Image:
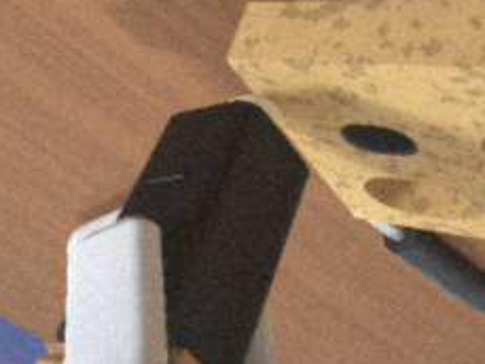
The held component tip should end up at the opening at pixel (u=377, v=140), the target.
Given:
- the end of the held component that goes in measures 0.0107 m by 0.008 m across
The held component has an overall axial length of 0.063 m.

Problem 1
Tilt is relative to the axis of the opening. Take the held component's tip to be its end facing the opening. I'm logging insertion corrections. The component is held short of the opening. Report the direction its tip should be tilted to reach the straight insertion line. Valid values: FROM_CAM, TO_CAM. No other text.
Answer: TO_CAM
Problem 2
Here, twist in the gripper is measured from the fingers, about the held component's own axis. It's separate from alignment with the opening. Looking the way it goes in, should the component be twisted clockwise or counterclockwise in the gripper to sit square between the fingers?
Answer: It should be twisted clockwise in the gripper.
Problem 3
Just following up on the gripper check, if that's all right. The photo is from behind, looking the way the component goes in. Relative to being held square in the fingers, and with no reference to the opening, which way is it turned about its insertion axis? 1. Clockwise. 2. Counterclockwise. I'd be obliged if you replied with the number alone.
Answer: 2
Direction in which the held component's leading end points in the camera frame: [0.43, -0.63, 0.64]
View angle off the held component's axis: 50.4°
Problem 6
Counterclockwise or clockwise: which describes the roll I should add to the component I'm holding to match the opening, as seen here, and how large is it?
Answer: Clockwise, 12.5°.
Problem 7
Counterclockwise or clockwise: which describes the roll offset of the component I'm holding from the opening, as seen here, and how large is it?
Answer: Counterclockwise, 12.5°.
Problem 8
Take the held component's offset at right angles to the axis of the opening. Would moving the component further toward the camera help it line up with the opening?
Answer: No
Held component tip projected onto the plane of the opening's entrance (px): [259, 94]
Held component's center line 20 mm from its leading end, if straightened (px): [215, 216]
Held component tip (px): [252, 112]
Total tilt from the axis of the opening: 16.0°
